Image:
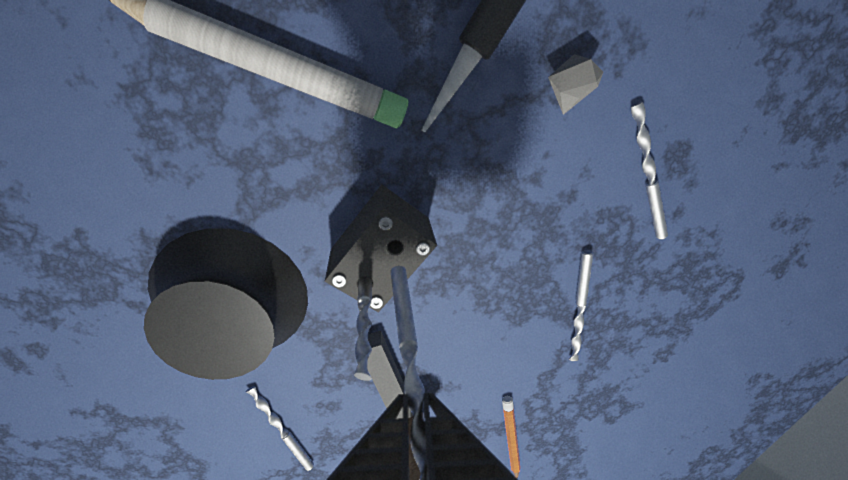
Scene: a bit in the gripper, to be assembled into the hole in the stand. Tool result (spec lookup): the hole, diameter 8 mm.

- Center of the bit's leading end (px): [398, 270]
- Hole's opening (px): [395, 247]
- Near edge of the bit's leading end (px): [397, 265]
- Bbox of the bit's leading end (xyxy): [391, 265, 404, 274]
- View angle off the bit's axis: 47°
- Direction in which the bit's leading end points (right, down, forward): [-0.14, -0.68, 0.72]
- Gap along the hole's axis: 25.7 mm
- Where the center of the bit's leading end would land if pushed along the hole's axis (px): [395, 244]
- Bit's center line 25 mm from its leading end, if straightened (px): [401, 301]
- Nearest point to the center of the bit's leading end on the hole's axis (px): [398, 273]
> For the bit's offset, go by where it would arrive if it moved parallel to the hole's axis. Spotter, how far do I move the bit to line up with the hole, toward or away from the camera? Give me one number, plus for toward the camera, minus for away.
-1.7 mm
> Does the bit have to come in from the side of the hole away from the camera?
No
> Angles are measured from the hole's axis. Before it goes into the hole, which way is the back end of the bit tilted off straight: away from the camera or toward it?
The back end is tilted 17° away from the camera.
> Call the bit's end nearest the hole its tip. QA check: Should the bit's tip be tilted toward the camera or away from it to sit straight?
The tip should be tilted 17° away from the camera.
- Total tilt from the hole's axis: 17°
